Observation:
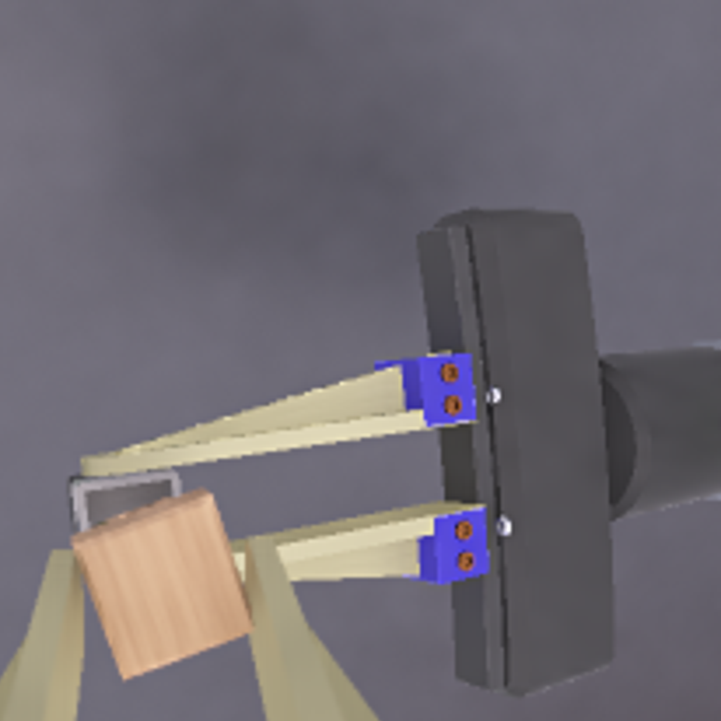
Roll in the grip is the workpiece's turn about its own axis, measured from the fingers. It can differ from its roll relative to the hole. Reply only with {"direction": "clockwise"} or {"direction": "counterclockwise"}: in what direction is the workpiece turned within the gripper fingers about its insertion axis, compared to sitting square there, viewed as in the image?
{"direction": "counterclockwise"}

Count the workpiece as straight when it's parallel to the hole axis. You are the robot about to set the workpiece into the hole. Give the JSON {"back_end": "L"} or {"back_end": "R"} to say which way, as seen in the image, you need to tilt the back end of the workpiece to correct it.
{"back_end": "R"}

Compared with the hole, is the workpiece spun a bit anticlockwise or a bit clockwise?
anticlockwise

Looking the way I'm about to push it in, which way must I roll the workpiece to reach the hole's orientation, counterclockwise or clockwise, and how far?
Clockwise, 13°.

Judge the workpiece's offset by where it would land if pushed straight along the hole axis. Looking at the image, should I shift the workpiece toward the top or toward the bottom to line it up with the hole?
Shift it toward the top of the image.

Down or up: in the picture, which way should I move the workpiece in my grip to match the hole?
up
